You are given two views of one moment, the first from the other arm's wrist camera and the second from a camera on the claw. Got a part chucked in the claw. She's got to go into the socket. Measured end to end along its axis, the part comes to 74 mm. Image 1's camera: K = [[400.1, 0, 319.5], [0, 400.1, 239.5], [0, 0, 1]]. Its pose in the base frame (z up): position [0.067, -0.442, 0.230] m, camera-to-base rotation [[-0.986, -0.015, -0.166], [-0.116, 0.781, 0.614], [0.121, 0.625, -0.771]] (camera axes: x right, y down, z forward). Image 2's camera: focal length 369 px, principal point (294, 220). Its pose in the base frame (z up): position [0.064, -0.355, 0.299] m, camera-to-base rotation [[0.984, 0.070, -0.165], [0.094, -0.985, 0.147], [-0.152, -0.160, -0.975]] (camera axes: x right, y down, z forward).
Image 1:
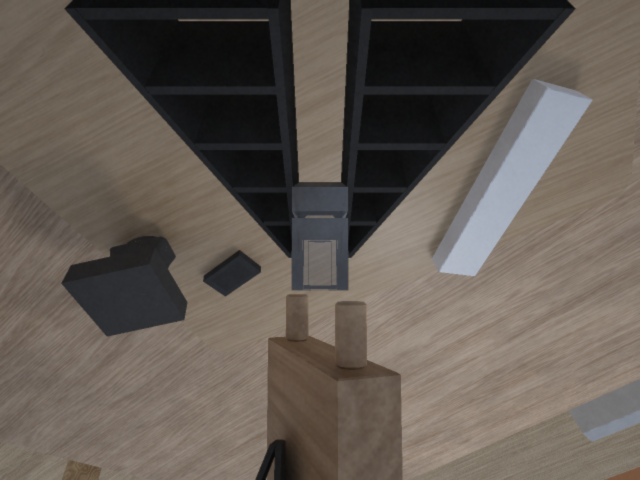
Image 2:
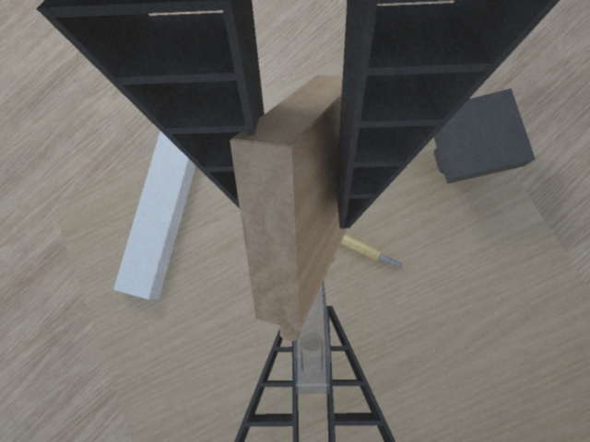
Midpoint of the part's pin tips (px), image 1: (319, 297)
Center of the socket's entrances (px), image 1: (320, 287)
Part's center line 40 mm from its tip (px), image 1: (319, 447)
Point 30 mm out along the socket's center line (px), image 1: (320, 398)
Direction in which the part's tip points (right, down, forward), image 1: [0.00, -1.00, 0.09]
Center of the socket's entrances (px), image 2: (310, 298)
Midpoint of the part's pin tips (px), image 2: (310, 293)
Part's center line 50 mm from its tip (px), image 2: (308, 179)
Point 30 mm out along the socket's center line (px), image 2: (308, 237)
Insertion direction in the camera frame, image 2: [0.04, 0.82, 0.57]
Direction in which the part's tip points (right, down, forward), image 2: [0.04, 0.82, 0.57]
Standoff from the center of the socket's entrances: 3 mm
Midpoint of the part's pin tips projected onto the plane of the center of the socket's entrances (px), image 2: (310, 298)
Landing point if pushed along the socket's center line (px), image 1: (319, 287)
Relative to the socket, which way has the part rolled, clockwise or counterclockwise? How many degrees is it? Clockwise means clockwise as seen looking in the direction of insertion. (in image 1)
Clockwise, 21°
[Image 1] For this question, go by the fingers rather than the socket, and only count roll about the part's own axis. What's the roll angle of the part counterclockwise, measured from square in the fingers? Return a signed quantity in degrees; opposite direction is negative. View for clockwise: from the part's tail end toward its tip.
-21
